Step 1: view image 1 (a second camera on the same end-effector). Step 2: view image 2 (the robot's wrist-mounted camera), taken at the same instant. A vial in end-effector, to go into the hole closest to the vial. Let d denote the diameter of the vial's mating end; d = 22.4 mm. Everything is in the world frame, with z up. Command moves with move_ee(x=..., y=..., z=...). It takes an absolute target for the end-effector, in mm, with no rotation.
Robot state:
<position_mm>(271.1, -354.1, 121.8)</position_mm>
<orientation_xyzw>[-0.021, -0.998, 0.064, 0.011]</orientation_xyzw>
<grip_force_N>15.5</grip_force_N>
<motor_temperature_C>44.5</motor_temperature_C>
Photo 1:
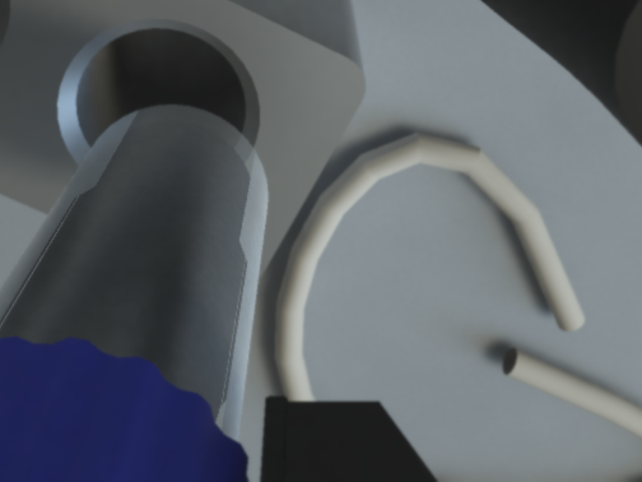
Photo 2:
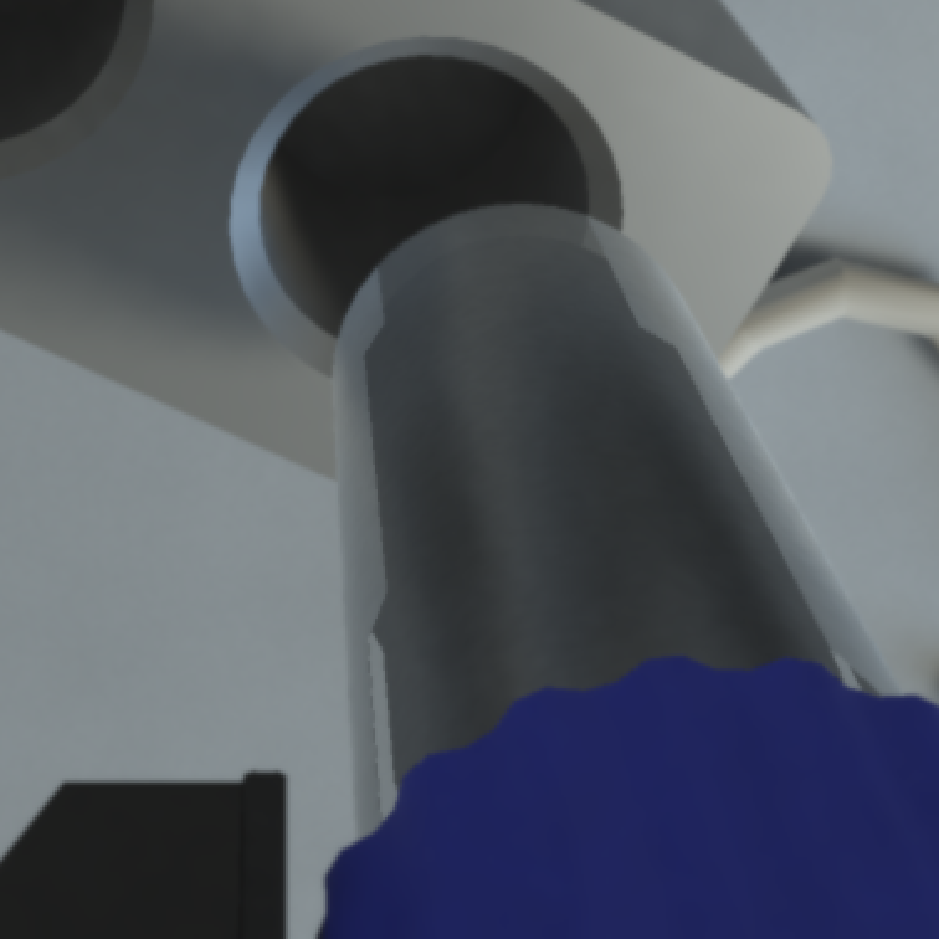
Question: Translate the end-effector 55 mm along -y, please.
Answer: move_ee(x=271.1, y=-409.1, z=121.8)
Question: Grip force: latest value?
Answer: 15.5 N
